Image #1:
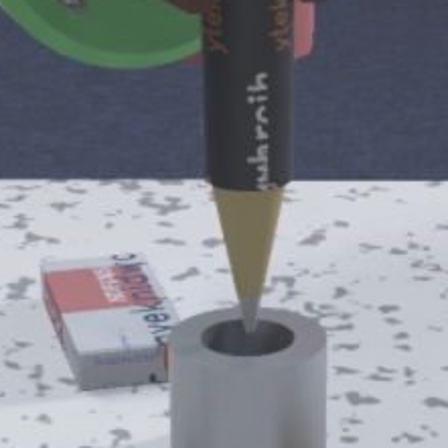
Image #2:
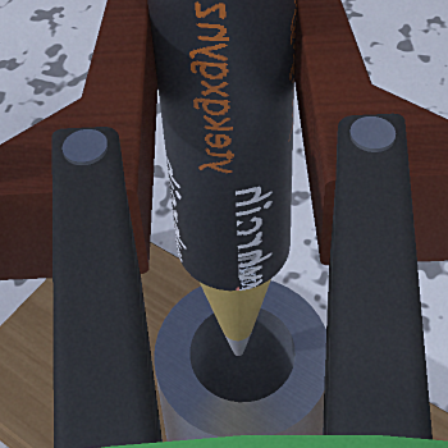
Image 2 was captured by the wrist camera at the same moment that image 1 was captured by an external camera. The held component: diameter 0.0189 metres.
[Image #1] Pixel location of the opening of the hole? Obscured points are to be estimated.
[247, 337]
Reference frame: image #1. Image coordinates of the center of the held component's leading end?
[249, 331]
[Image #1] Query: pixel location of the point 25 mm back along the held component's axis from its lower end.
[248, 220]
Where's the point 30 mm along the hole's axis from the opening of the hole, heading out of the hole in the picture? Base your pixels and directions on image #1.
[246, 204]
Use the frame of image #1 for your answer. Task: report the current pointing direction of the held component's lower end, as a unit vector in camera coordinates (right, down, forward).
[0.01, 0.89, 0.45]
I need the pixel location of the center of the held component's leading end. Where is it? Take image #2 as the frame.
[238, 351]
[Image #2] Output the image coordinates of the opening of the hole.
[242, 351]
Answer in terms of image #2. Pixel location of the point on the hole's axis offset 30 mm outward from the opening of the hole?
[238, 258]
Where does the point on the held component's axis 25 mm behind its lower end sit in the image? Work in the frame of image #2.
[235, 275]
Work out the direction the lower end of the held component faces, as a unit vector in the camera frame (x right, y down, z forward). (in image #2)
[0.04, 0.76, 0.65]
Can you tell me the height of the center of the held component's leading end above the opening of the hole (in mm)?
1.0
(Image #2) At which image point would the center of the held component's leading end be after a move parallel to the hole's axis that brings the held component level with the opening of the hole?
[238, 354]
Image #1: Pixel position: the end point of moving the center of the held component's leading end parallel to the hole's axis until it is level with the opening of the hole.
[249, 335]
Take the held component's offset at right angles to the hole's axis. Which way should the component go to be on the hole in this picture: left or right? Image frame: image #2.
right
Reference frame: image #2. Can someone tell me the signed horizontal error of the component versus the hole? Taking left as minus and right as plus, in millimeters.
-0.7 mm
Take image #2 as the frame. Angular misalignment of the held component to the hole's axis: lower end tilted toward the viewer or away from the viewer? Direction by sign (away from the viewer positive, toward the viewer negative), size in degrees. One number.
0
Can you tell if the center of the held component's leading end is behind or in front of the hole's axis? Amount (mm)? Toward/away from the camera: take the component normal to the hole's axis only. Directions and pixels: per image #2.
0.6 mm in front
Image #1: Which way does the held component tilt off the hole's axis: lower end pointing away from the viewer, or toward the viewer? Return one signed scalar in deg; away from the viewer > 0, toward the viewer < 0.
0
